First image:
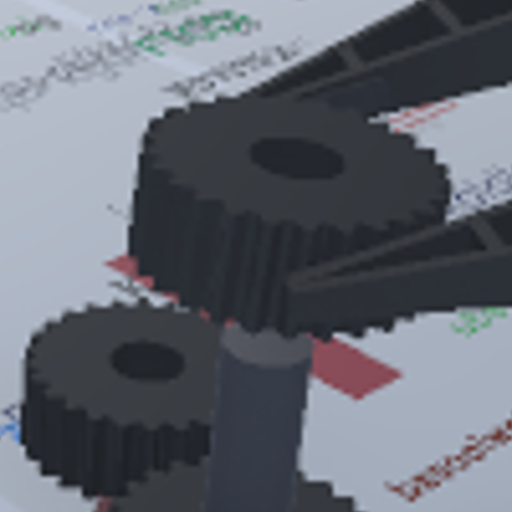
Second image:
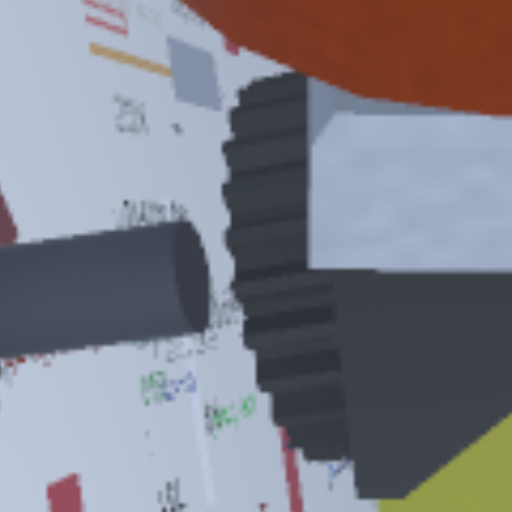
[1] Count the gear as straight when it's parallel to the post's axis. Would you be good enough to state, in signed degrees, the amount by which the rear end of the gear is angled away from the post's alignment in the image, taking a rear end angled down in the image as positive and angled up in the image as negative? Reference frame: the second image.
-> -2°
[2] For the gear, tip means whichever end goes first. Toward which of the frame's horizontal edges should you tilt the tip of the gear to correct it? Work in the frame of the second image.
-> Toward the top edge
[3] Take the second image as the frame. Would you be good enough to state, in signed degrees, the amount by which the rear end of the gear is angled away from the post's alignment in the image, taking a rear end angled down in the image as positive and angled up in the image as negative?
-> -2°
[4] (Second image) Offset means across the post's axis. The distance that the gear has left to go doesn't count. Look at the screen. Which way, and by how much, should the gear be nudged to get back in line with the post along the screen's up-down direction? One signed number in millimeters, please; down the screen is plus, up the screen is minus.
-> -0.9 mm
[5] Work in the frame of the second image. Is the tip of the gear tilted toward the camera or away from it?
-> away
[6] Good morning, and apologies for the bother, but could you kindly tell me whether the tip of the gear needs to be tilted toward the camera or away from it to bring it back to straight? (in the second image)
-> Toward
